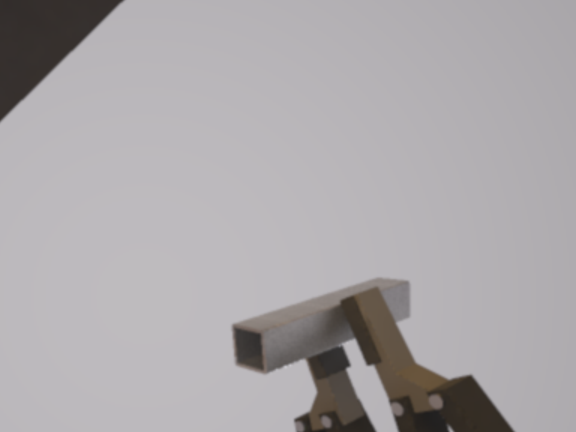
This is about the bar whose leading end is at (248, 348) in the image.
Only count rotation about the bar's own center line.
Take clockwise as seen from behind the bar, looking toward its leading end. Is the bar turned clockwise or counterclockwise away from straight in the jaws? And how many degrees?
Counterclockwise, 24.6°

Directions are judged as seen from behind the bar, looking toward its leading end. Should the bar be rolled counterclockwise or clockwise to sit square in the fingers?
Clockwise

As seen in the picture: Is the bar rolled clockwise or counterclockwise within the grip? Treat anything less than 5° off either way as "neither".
Clockwise

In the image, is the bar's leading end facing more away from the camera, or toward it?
Toward

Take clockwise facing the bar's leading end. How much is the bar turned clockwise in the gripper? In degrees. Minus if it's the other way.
24.6
